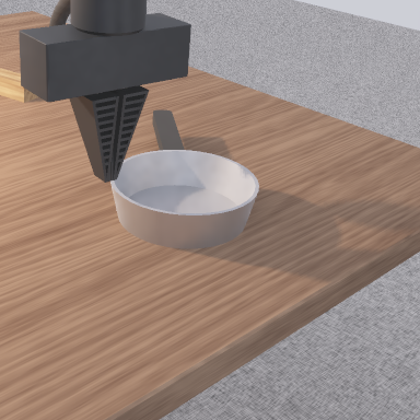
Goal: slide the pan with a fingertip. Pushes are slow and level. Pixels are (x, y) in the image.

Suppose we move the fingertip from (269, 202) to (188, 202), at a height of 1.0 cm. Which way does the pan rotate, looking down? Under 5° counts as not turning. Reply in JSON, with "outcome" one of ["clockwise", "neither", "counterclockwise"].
{"outcome": "neither"}
